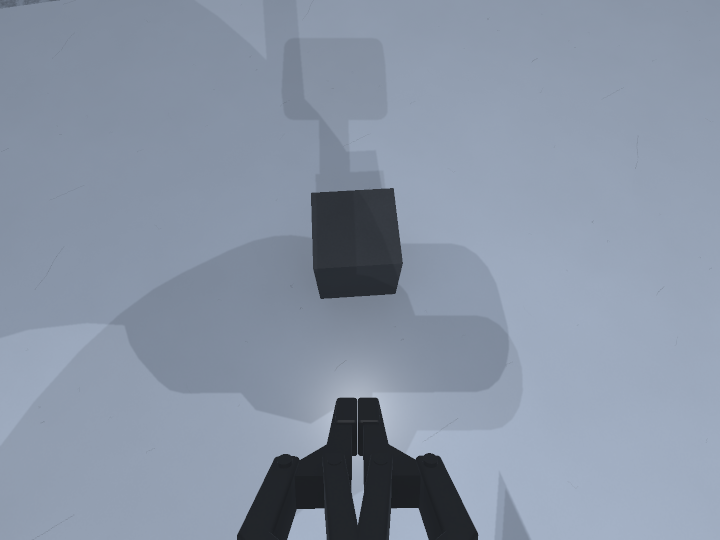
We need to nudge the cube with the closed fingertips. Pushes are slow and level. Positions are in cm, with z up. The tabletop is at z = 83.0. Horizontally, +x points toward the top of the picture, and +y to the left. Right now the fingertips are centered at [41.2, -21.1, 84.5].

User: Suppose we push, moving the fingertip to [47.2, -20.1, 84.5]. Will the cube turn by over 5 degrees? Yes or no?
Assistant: Yes
